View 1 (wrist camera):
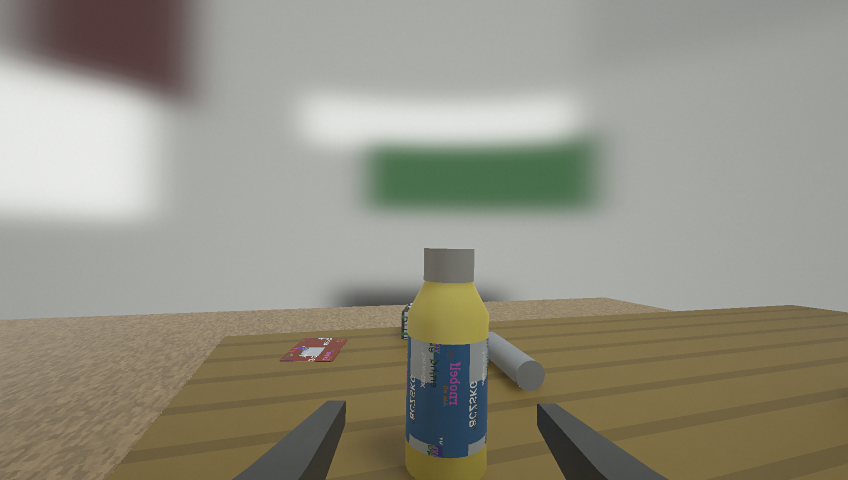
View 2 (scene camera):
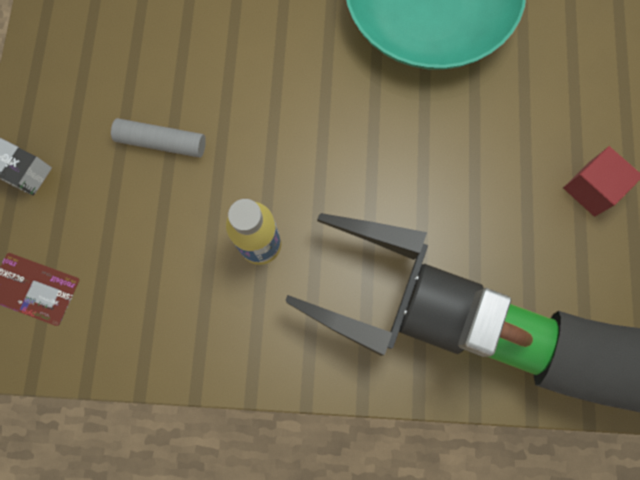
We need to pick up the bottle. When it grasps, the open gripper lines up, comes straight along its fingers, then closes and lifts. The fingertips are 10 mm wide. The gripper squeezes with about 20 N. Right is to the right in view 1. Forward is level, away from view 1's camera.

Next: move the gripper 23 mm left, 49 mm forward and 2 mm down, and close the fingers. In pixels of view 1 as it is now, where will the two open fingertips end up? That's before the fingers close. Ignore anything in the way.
(322, 372) and (466, 374)

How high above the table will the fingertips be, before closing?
50 mm

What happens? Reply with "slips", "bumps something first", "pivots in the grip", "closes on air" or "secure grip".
bumps something first
